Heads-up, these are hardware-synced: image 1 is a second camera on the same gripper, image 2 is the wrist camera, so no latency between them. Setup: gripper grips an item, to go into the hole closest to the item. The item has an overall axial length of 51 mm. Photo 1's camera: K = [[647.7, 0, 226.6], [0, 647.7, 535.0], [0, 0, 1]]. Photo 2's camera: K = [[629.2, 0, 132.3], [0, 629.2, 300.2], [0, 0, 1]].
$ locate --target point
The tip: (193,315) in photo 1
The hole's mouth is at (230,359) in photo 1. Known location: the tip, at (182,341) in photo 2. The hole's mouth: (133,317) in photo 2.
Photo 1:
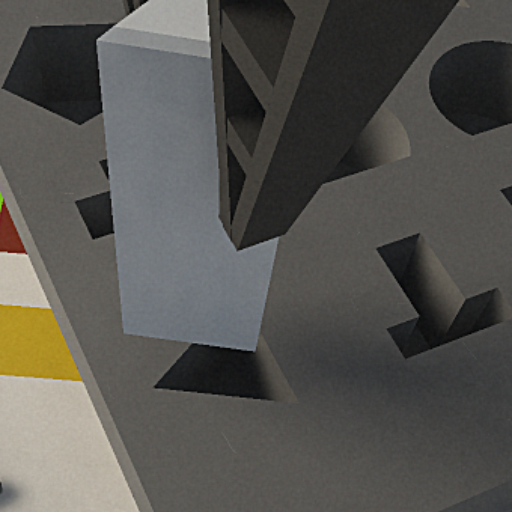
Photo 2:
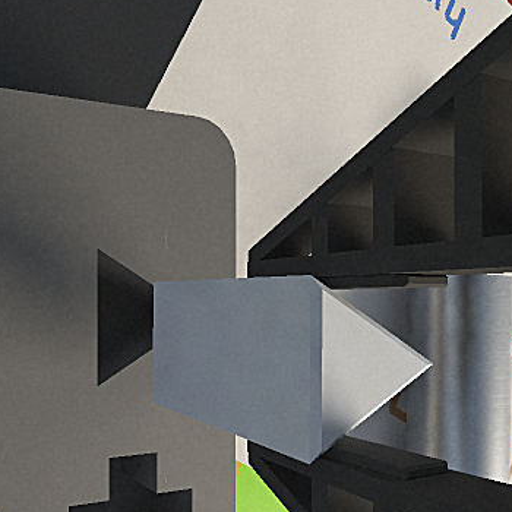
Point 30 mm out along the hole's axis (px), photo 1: (238,247)
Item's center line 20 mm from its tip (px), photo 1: (199,229)
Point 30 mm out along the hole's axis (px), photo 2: (207,321)
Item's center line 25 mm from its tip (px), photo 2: (248,351)
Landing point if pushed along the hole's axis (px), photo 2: (157,338)
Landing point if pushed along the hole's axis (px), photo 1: (194,350)
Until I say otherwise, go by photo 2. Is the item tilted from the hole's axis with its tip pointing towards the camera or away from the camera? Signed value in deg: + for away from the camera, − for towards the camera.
3
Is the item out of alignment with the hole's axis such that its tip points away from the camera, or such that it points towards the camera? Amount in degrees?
3° away
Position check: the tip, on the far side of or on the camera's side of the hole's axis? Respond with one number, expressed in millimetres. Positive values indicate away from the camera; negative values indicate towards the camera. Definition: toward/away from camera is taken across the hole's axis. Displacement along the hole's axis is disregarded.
6.3
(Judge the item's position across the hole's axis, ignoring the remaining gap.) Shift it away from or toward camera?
Toward
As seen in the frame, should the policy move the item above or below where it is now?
Above
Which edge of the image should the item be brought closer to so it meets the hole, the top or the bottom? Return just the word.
top
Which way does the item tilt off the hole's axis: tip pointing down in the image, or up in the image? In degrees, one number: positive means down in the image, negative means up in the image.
-1
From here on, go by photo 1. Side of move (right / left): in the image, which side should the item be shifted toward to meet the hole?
Right
